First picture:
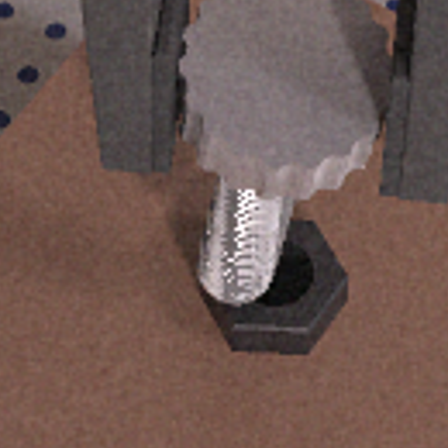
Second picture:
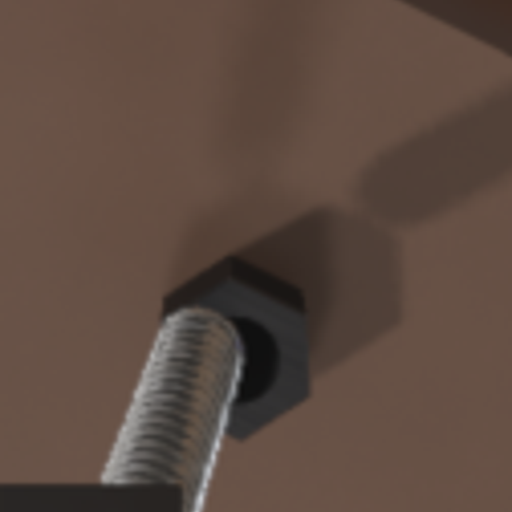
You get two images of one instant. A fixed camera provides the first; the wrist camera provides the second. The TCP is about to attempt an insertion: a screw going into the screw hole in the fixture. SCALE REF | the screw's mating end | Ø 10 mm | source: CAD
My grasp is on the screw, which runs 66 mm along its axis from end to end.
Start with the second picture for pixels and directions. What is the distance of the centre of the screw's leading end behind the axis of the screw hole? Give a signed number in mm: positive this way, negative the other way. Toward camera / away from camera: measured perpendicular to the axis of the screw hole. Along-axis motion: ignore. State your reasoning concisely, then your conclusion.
The second picture: tip at (201, 346), screw hole at (236, 360)
The first picture: tip at (234, 269), screw hole at (274, 271)
Let g be the gap along the axis, d the offset away from the second picture's camera, and s the offset to the right in the second picture
s ≈ -4.0 mm
In the second picture it looks -1.6 mm out along the axis: 0.46 g + 0.89 d + 0.02 s = -1.6
In the first picture it looks 0.1 mm out along the axis: 0.53 g - 0.02 d + 0.85 s = 0.1
Solving: g = 6.4 mm, d = -5.0 mm
Answer: -5.0
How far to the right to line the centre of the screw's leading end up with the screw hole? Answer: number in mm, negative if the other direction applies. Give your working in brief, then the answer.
Tip at (201, 346), screw hole at (236, 360)
Gap along the axis ≈ 6.4 mm
Pushed straight in, it lands at (200, 319)
Its miss has a component of 33.8 px to the left
Scale that way ≈ 8.52 px/mm
Offset = 33.8 / 8.52 = 4.0 mm
Answer: +4.0
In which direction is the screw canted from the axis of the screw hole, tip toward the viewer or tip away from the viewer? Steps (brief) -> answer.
Tip at (201, 346)
20 mm back along its center line: (162, 461)
If it were straight, that would be at (202, 445)
The difference has a component of 17.1 px away from the viewer
At about 9.88 px/mm, that's 17.1 / 9.88 = 1.7 mm
Its tail end leans asin(1.7 / 20) = 5° that way, so its tip points toward the viewer
Answer: Toward
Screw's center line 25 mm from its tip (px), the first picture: (253, 200)
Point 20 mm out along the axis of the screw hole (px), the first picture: (278, 187)
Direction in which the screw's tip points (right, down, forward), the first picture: [-0.11, 0.49, 0.86]
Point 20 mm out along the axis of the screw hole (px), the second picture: (241, 458)
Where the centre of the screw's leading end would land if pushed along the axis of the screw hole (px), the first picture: (234, 295)
